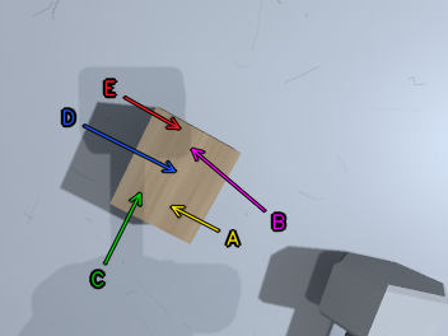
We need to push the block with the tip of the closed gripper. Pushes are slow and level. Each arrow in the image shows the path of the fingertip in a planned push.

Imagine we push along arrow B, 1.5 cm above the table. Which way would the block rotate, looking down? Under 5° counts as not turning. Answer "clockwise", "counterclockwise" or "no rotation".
counterclockwise
